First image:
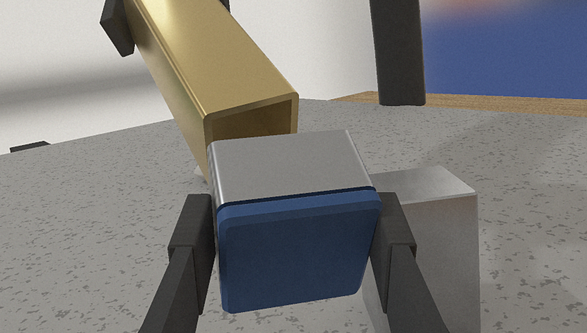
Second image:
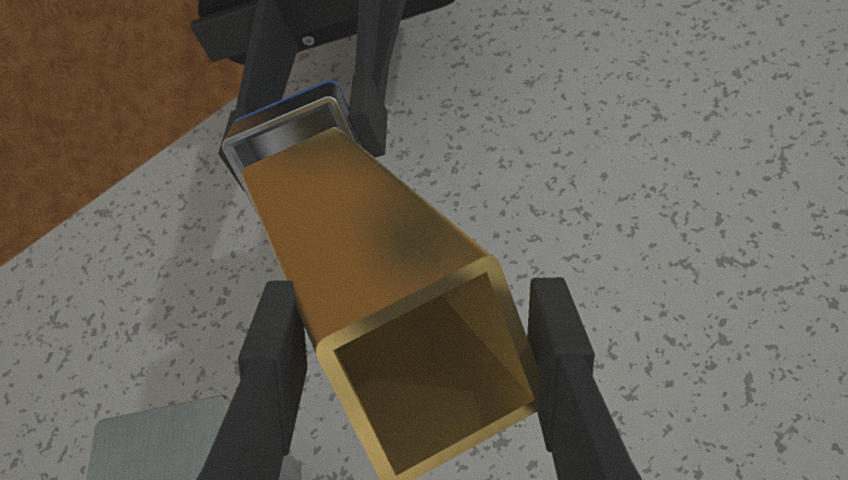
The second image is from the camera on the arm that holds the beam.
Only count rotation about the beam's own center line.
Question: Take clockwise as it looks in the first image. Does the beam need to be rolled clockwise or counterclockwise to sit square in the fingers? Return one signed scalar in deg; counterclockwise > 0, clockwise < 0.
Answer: 21
